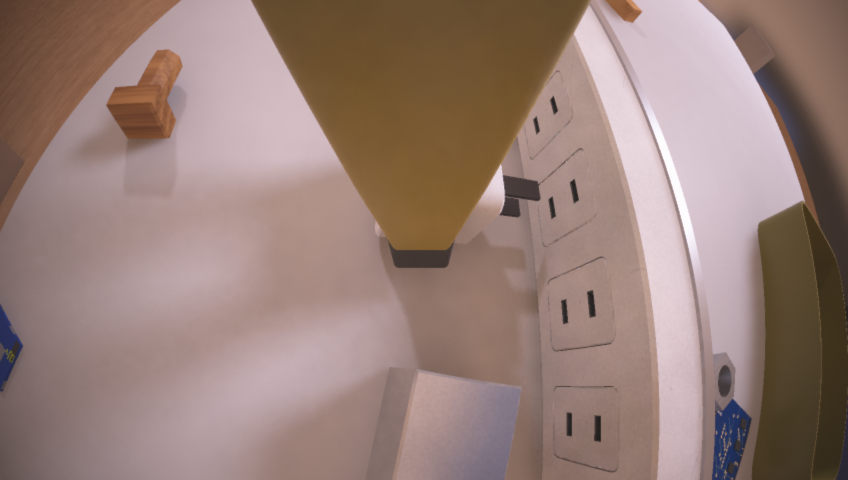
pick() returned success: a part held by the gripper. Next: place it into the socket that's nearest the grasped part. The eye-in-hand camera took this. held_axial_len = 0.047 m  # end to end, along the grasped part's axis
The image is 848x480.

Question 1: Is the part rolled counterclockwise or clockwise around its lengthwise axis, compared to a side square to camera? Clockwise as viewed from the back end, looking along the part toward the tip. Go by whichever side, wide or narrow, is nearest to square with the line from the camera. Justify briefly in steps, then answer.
Across its tip, its midline runs from [527, 191] to [529, 209]
Square to the camera, that would run from [529, 190] to [527, 209]
So it's rolled about 30° counterclockwise
Final answer: counterclockwise

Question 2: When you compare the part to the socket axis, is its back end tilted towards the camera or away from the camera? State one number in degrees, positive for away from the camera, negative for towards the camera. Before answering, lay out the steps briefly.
Tip at [528, 200]
10 mm back along its center line: [501, 196]
If it were straight, that would be at [501, 195]
The difference has a component of 0.0 px towards the camera
At about 1.41 px/mm, that's 0.0 / 1.41 = 0.0 mm
Its back end leans asin(0.0 / 10) = 0° that way
Final answer: 0

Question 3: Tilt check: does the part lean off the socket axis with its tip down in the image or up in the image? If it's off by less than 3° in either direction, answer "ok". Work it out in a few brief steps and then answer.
Tip at [528, 200]
10 mm back along its center line: [501, 196]
If it were straight, that would be at [501, 195]
The difference has a component of 0.2 px down in the image
At about 3.2 px/mm, that's 0.2 / 3.2 = 0.1 mm
Its back end leans asin(0.1 / 10) = 1° that way, so its tip points up in the image
Final answer: ok

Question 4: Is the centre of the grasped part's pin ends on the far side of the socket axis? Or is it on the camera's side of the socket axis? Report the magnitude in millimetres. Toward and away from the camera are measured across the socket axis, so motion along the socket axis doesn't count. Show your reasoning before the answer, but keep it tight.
Tip at [528, 200], socket at [562, 199]
Gap along the axis ≈ 10.1 mm
Pushed straight in, it lands at [553, 204]
Its miss has a component of 8.3 px away from the camera
Scale that way ≈ 1.72 px/mm
Offset = 8.3 / 1.72 = 4.8 mm
Final answer: far side, 4.8 mm
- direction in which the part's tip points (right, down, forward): [0.97, 0.09, 0.24]
